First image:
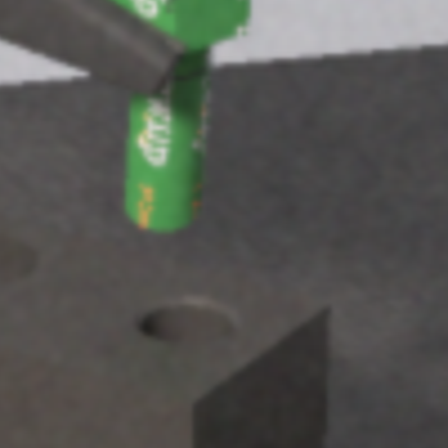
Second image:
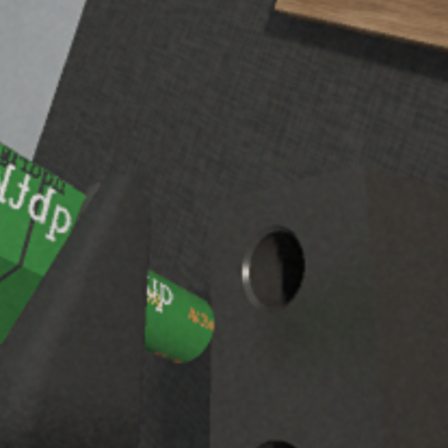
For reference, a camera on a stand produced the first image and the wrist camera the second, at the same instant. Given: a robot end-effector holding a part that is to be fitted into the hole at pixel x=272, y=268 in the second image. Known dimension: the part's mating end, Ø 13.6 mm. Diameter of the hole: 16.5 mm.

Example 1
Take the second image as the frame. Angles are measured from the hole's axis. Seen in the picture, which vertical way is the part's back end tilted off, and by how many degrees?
Up, 13.8°

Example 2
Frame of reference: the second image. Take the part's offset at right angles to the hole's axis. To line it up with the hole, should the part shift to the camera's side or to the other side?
the camera's side

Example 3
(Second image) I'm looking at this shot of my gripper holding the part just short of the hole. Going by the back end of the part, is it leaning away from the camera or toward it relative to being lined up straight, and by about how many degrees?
Toward the camera, 12.4°

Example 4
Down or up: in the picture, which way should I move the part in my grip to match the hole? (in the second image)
up

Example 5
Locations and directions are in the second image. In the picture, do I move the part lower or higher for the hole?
Move it higher in the picture.

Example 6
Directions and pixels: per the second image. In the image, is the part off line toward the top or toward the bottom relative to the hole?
Toward the bottom
